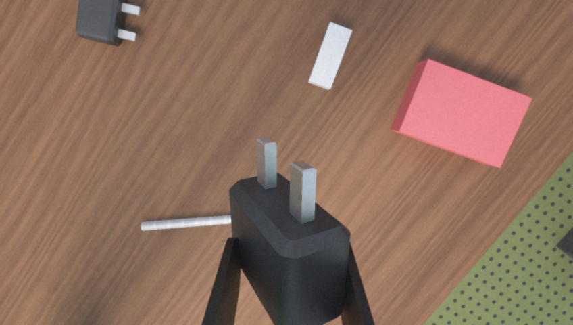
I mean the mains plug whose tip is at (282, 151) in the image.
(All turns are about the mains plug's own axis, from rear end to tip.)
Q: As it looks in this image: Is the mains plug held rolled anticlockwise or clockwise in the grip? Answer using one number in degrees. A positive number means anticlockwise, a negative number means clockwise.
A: 29

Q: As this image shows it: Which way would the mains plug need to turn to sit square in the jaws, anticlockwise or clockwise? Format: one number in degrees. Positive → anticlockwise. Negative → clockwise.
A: -29

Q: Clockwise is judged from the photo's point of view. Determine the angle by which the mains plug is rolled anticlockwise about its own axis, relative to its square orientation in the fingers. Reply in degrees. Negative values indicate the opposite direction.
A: 29
